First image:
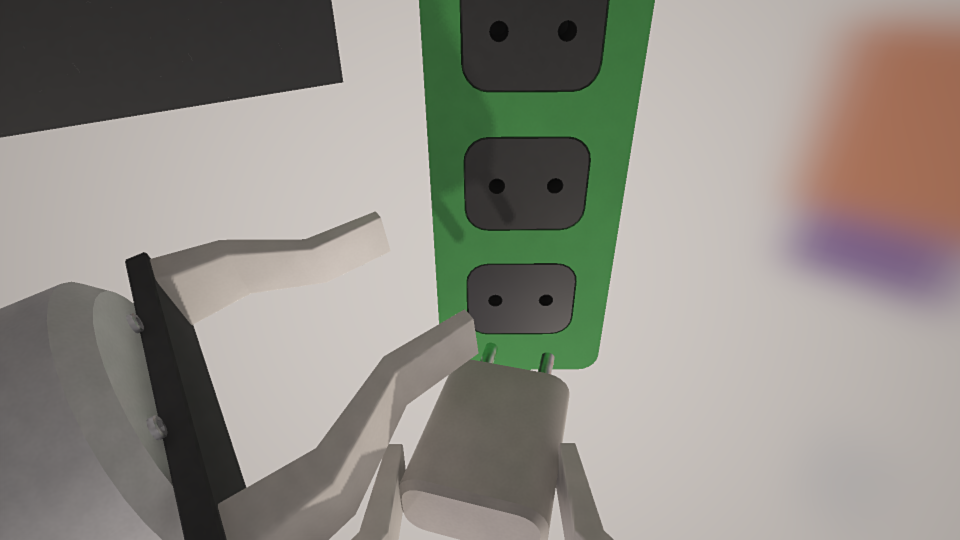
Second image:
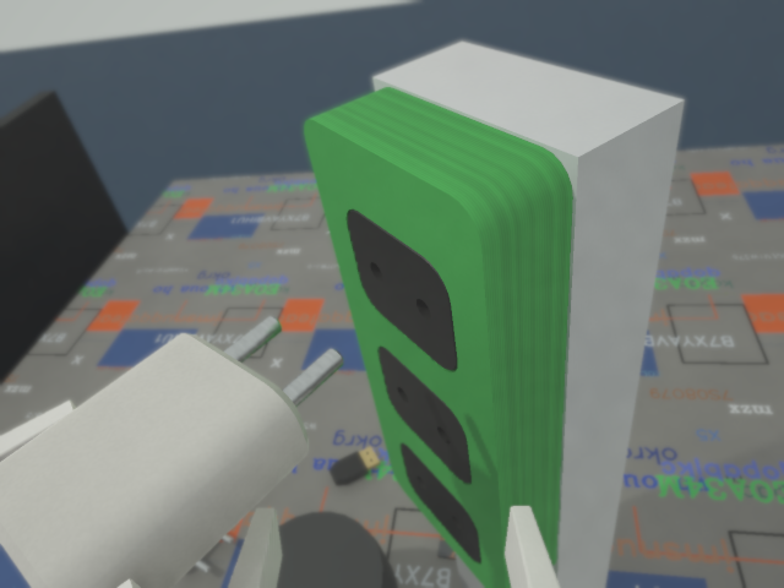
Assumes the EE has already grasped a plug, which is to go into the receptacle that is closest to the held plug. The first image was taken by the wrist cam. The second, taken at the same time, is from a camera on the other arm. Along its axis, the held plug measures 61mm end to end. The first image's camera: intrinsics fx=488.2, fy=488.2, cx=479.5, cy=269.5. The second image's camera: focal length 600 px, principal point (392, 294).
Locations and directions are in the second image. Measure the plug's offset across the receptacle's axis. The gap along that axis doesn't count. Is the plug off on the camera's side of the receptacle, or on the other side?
the camera's side
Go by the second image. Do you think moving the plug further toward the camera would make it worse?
Yes
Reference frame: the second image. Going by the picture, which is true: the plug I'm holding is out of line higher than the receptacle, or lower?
higher
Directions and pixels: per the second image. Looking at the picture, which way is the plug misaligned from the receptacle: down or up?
Up
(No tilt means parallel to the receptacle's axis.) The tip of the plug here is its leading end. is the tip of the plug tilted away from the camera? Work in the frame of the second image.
yes
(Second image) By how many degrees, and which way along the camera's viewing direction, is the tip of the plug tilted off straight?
12.0° away from the camera
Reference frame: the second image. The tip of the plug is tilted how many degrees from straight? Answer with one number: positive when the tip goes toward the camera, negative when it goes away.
-12.0°
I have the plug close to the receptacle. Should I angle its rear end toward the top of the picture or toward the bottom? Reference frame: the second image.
Top
